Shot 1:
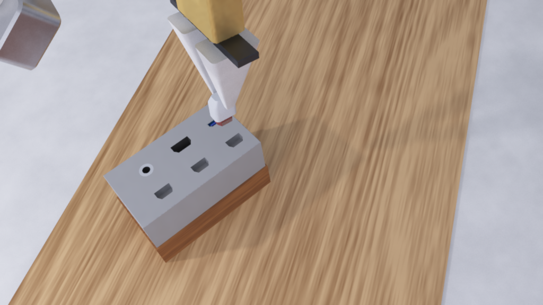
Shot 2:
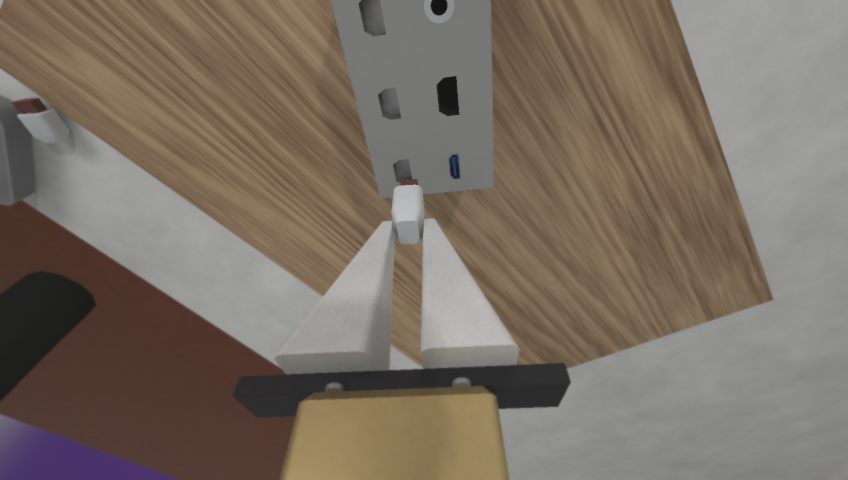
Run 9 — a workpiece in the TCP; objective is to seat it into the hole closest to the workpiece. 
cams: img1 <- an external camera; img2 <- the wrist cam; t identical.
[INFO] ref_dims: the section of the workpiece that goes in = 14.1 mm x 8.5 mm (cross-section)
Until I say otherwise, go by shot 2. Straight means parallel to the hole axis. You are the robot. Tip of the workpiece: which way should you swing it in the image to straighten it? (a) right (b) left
a

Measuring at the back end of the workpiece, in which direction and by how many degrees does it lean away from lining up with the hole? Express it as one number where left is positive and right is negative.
-5°

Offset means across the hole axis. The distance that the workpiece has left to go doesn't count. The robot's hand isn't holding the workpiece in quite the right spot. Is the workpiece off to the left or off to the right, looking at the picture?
It's off to the right.

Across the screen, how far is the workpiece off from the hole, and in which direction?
5.7 mm to the right

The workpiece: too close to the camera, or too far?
Too close

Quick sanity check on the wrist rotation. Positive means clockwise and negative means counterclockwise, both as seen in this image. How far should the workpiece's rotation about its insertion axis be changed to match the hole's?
-4°

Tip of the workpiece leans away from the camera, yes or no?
No

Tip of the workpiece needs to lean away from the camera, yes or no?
Yes
